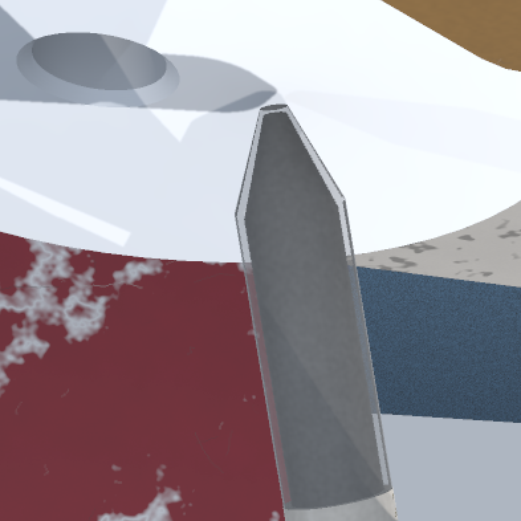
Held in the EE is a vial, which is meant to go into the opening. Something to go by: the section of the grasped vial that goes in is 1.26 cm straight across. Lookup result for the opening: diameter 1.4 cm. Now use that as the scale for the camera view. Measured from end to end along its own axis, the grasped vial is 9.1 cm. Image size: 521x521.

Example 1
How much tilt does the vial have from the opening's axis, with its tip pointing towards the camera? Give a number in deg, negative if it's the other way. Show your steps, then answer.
If it were straight, the vial would be seen about 64° from end-on
It's seen about 79° from end-on
Its rear end leans 79 - 64 = 15° away from the camera, so its tip points towards the camera
Answer: 15
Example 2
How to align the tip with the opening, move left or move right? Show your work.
Tip at x=273, y=107, opening at x=99, y=72
Gap along the axis ≈ 1.9 mm
Pushed straight in, it lands at x=274, y=92
Its miss has a component of 175.2 px right
Scale that way ≈ 9.31 px/mm
Offset = 175.2 / 9.31 = 18.8 mm
Answer: Left
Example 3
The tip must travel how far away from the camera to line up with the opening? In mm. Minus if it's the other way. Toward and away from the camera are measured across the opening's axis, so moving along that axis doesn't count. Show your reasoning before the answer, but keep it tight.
Tip at x=273, y=107, opening at x=99, y=72
Gap along the axis ≈ 1.9 mm
Pushed straight in, it lands at x=274, y=92
Its miss has a component of 3.7 px away from the camera
Scale that way ≈ 4.19 px/mm
Offset = 3.7 / 4.19 = 0.9 mm
Answer: -0.9
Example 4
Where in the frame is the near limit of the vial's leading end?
x=275, y=104
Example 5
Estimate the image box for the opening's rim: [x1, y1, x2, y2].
[31, 39, 166, 101]
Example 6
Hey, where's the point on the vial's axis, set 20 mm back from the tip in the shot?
x=302, y=282
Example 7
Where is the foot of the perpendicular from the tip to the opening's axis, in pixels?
x=98, y=88
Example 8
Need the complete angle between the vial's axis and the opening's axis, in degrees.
18
